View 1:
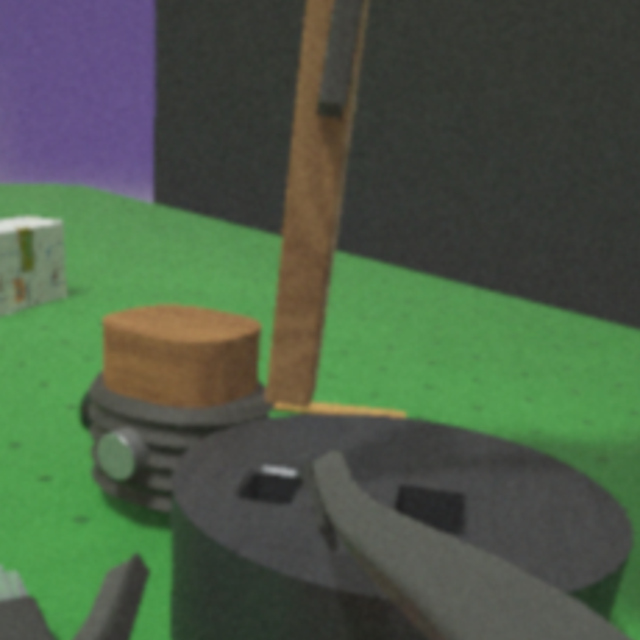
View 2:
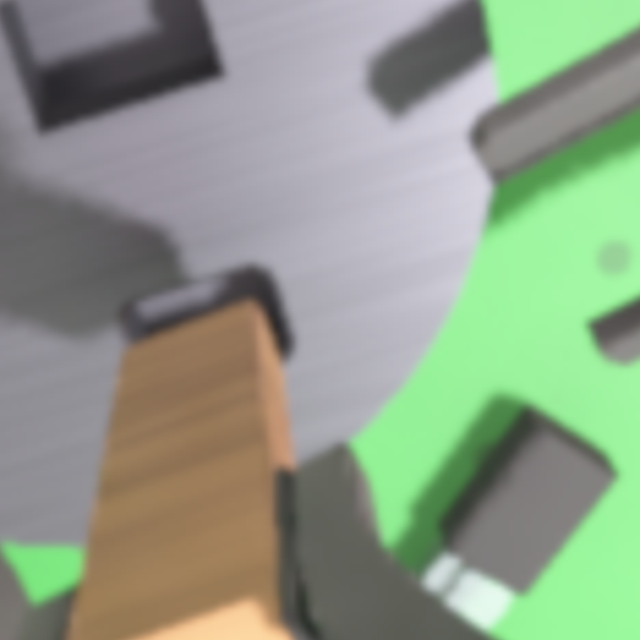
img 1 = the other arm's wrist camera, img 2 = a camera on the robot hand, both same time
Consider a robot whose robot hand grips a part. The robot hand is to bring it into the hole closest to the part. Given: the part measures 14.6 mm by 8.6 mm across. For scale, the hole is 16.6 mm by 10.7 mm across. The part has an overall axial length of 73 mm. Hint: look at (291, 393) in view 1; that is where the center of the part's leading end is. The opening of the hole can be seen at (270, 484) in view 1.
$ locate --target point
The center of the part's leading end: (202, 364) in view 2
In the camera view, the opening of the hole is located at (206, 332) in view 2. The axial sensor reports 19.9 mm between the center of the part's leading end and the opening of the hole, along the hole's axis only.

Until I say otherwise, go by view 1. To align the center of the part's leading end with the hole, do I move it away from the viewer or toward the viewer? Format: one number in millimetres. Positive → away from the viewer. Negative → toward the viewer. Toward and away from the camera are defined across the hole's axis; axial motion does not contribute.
+1
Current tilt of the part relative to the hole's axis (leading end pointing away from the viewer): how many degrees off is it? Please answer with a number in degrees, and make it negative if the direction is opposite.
+1
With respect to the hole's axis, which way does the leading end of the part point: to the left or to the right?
Left
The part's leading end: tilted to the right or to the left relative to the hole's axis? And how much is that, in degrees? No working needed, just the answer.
2° left
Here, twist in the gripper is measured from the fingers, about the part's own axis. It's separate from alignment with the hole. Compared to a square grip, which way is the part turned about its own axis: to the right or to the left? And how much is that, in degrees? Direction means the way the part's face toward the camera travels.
8° left
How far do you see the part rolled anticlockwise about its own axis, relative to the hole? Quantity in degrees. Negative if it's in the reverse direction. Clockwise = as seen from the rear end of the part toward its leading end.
+4
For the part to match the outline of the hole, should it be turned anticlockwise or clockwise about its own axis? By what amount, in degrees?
4° clockwise
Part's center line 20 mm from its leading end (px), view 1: (304, 288)
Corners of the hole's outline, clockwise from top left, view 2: (119, 309), (265, 265), (292, 355), (149, 398)
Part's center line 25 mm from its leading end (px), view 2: (199, 444)
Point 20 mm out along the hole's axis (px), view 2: (206, 391)
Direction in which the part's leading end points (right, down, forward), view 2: [-0.02, -0.38, 0.93]
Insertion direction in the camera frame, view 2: [-0.02, -0.41, 0.91]
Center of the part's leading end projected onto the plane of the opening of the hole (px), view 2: (202, 308)
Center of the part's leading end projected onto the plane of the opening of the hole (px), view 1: (283, 487)
